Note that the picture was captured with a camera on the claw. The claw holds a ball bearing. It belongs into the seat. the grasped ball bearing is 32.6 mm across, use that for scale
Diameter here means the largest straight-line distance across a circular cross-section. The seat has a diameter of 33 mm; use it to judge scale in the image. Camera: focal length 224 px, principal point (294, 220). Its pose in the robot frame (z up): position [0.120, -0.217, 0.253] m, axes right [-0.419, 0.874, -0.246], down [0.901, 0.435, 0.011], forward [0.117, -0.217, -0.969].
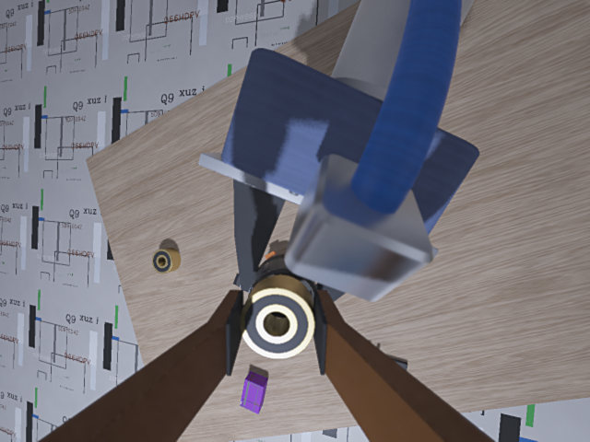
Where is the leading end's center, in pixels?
(280, 306)
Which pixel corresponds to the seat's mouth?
(283, 302)
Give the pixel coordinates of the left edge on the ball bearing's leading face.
(248, 304)
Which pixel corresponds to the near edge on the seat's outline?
(284, 272)
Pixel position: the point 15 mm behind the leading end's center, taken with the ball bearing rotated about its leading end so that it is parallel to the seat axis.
(279, 325)
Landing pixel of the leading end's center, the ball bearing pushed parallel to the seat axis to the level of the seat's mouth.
(280, 299)
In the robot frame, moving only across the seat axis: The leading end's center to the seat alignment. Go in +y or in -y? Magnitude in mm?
+y, 2.1 mm
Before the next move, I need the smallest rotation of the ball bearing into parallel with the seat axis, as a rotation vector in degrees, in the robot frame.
[-6, -1, 0]
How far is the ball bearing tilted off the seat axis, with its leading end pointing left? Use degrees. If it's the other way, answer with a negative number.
-6
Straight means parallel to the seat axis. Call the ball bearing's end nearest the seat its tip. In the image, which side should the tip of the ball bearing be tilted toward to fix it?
Left
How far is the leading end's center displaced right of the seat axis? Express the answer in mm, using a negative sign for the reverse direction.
-1.6
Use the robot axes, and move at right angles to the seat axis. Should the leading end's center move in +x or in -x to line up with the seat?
+x
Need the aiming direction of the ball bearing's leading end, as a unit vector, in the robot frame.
[-0.02, -0.22, -0.97]
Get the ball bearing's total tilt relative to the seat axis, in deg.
6°
